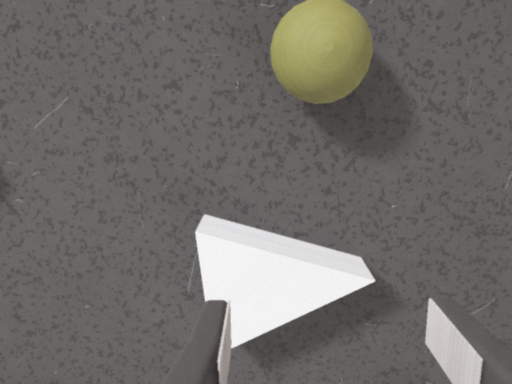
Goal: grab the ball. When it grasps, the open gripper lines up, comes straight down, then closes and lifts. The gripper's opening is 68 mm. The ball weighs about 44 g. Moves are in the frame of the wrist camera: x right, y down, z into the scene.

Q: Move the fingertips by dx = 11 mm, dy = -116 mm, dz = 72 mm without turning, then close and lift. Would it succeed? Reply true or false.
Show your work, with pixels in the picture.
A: Open fingertips: (261, 57) and (391, 55)
Their height above the table: 25 mm
Way in: clear.
The fingers overlap it by 26 mm from their tips.
Width at the pads: 52 mm
Once gripped, the pads press on it head-on.
Weight: about 44 g
Center of mass: (320, 52), 2 mm horizontally from the middle of where it's gripped
The pads can hold that.
Answer: true

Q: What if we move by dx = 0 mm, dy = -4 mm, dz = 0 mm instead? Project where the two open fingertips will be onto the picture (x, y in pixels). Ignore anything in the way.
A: (231, 311) and (426, 310)

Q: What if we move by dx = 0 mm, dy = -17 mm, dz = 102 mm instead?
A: (241, 239) and (355, 238)

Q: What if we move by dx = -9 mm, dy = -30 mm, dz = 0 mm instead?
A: (204, 236) and (399, 234)

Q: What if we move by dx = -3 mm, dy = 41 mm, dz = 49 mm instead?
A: (230, 376) and (376, 376)

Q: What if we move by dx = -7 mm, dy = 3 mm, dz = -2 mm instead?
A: (210, 332) and (408, 331)

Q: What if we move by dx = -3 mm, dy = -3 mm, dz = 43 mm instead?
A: (230, 286) and (380, 285)
